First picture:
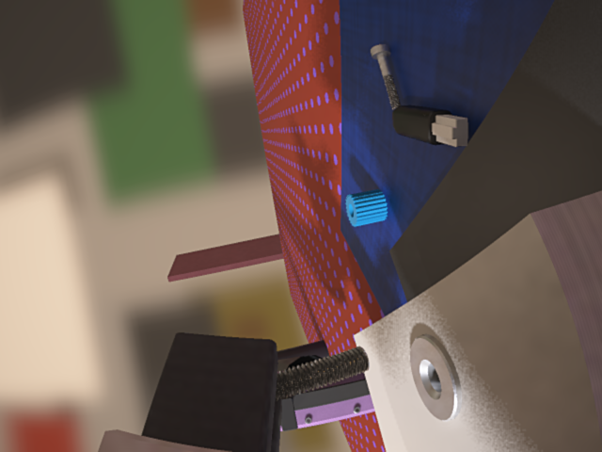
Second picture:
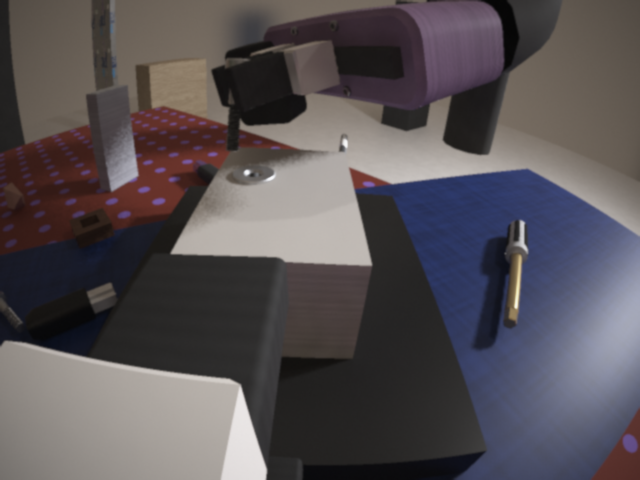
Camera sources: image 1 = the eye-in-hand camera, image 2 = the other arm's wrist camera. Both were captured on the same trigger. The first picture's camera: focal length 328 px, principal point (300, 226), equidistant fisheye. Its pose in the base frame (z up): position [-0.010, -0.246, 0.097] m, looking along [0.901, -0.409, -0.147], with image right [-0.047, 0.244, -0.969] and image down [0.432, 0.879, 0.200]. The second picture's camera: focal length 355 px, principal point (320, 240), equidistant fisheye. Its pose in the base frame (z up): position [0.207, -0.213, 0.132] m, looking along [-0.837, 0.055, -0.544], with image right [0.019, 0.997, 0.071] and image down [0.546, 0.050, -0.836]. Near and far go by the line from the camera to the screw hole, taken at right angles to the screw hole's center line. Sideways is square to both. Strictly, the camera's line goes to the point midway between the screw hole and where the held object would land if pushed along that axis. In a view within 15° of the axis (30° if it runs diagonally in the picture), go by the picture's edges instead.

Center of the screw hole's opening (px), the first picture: (430, 379)
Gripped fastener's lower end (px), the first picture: (363, 358)
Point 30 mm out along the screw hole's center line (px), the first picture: (291, 423)
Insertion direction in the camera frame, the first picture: [0.97, -0.20, 0.15]
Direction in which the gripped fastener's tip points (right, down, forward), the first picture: [0.94, -0.18, 0.30]
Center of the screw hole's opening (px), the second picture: (253, 172)
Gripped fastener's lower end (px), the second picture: (232, 150)
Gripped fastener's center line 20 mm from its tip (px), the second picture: (235, 105)
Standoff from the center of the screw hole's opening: 12 mm
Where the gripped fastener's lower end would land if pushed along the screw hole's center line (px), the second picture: (233, 175)
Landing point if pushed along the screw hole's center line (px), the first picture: (412, 342)
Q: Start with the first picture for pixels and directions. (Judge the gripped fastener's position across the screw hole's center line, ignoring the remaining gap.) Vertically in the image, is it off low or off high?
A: High
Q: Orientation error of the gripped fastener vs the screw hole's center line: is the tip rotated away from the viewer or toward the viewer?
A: Away
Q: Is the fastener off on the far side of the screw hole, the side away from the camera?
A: Yes
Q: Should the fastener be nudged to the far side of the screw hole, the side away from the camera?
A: No
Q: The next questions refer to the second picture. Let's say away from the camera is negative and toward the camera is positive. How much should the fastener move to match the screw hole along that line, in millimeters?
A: -2 mm
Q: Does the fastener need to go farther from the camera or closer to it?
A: Farther from the camera, by 2 mm.
